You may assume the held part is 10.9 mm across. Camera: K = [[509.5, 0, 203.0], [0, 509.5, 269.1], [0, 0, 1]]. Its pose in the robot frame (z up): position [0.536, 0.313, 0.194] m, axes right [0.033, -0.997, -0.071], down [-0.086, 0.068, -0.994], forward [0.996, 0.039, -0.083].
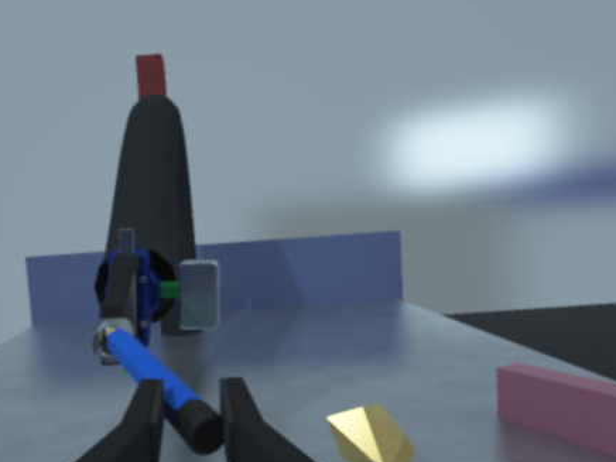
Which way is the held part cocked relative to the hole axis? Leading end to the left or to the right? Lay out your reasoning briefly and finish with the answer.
Leading end at (107, 328)
50 mm back along its center line: (135, 358)
If it were straight, that would be at (90, 359)
The difference has a component of 44.7 px to the right
At about 2.78 px/mm, that's 44.7 / 2.78 = 16.1 mm
Its tail end leans asin(16.1 / 50) = 19° that way, so its leading end points to the left
So: left
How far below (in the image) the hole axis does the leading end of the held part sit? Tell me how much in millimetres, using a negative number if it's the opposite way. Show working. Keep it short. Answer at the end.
Leading end at (107, 328), hole at (111, 344)
Gap along the axis ≈ 19.3 mm
Pushed straight in, it lands at (111, 319)
Its miss has a component of 25.3 px toward the top of the picture
Scale that way ≈ 1.98 px/mm
Offset = 25.3 / 1.98 = 12.8 mm
So: -12.8
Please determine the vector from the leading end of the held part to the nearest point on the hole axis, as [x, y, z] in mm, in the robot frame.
[0.2, 1.5, -12.7]
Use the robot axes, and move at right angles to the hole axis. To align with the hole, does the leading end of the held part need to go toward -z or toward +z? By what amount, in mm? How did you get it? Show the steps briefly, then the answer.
Move to the right ≈ -0.6 mm, along [0.10, -0.99, -0.07]
Move toward the bottom of the picture ≈ 12.8 mm, along [0.02, 0.07, -1.00]
z: -0.6 × -0.07 + 12.8 × -1.0 = -12.8 mm
So: 12.8 mm -z
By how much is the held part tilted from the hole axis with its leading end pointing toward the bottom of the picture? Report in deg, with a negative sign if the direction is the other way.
-1
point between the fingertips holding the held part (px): (192, 398)
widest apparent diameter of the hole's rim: 23 px
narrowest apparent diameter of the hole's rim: 22 px
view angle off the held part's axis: 18°
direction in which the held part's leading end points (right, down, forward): [-0.38, -0.12, 0.92]
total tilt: 19°
